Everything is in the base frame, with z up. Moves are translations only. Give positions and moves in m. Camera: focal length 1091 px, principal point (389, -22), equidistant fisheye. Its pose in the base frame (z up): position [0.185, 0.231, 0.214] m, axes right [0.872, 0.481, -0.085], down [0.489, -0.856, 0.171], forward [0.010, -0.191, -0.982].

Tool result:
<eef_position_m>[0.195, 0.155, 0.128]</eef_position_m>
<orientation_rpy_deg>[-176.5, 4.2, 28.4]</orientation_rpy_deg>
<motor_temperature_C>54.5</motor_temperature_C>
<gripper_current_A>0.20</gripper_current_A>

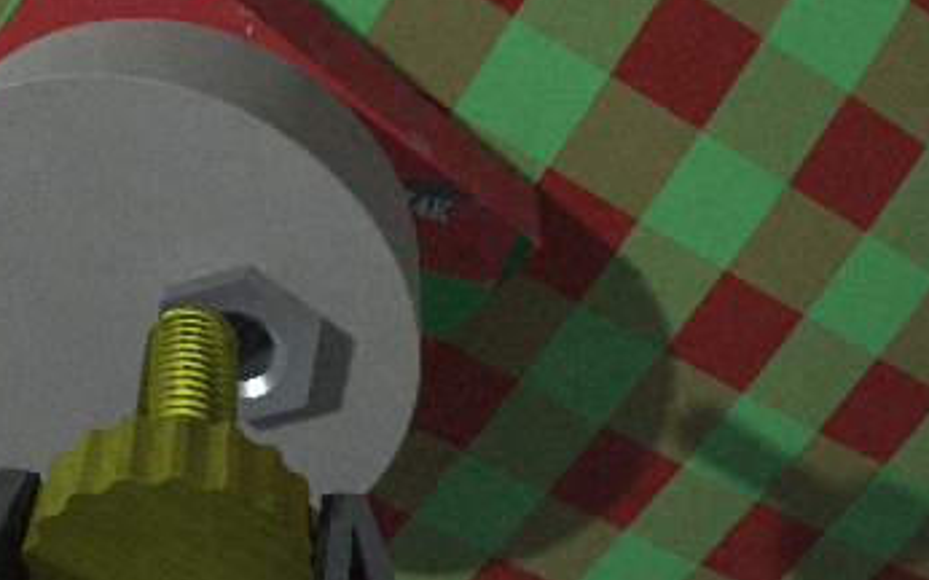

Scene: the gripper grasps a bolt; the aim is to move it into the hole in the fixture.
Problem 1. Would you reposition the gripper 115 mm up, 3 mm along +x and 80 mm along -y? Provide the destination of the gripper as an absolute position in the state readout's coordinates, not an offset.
[0.198, 0.075, 0.243]

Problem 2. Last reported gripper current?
0.20 A

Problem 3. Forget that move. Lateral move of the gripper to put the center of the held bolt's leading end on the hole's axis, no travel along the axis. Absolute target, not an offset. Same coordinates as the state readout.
[0.204, 0.139, 0.127]
